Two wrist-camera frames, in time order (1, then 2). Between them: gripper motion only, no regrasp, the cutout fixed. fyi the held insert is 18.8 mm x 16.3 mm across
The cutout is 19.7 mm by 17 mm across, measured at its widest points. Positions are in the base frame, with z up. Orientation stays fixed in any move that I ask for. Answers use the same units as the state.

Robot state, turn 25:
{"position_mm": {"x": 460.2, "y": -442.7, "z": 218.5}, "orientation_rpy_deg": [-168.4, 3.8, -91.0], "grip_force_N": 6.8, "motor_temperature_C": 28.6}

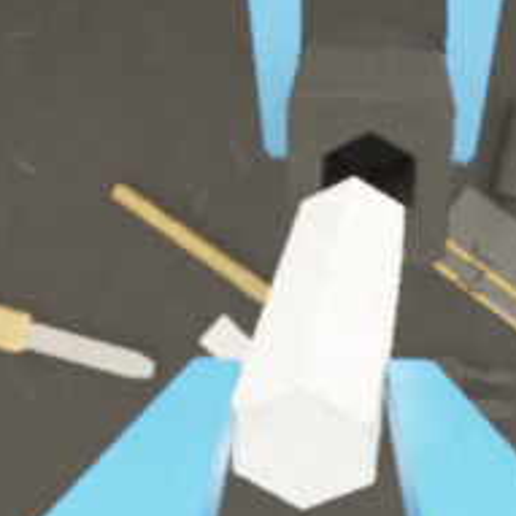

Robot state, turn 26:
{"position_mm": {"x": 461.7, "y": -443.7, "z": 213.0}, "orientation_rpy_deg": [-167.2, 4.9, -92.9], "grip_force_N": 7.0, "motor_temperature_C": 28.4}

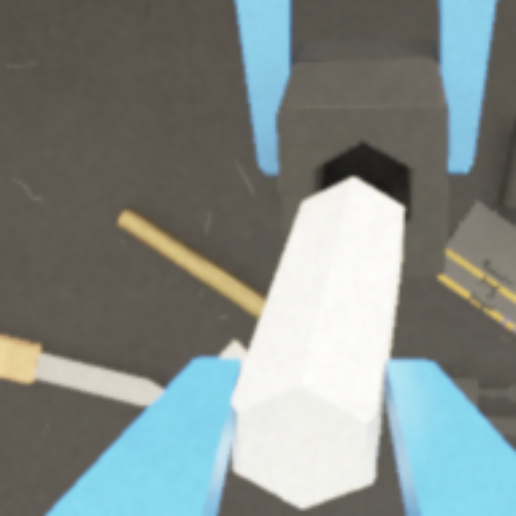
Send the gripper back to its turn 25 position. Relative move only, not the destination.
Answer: {"x": -1.5, "y": 1.0, "z": 5.5}

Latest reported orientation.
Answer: [-167.2, 4.9, -92.9]

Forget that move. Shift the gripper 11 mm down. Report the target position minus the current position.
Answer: {"x": 0.0, "y": 0.0, "z": -11.0}
